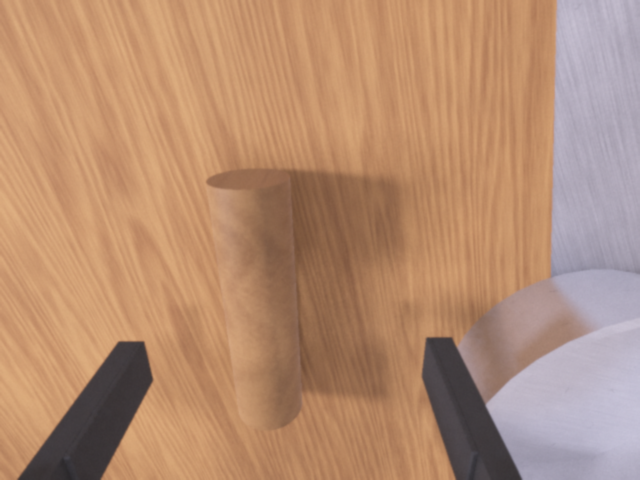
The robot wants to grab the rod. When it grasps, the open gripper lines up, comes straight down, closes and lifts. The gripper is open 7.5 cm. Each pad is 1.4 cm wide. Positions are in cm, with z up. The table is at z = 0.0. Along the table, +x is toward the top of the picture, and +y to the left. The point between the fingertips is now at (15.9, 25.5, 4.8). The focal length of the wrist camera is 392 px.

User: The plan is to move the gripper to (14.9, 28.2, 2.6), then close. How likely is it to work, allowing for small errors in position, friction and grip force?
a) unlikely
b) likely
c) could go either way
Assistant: a

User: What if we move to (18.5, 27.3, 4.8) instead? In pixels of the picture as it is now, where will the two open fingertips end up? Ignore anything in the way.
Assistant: (61, 277) and (363, 273)

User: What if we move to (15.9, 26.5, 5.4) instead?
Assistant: (104, 375) and (392, 371)

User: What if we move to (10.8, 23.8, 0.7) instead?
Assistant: (249, 390) and (427, 387)
